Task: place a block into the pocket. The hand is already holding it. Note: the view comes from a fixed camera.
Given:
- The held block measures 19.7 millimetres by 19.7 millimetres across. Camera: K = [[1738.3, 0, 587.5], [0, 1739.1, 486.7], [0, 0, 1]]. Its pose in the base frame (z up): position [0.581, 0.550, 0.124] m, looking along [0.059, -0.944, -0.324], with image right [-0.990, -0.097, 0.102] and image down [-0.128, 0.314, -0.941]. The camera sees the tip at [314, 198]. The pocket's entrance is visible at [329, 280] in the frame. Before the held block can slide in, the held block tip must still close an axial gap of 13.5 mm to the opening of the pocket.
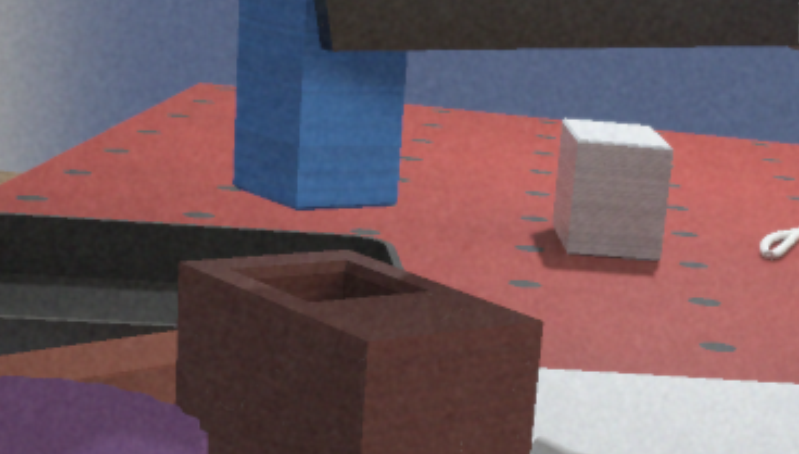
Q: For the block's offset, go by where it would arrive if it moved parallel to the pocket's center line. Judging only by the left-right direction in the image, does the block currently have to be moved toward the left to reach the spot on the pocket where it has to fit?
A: No
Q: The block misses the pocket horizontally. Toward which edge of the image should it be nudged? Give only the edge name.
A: right
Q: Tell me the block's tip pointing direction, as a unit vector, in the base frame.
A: [0.00, 0.00, -1.00]
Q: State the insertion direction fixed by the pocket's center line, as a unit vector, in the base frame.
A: [0.00, 0.00, -1.00]
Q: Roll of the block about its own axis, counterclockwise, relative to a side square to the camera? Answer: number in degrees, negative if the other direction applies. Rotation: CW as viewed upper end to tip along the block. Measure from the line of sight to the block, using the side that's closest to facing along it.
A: 33
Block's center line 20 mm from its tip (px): [320, 76]
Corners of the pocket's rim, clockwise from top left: [242, 270], [344, 262], [417, 289], [312, 299]
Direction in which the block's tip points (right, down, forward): [-0.10, 0.94, 0.32]
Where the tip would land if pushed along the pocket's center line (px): [310, 277]
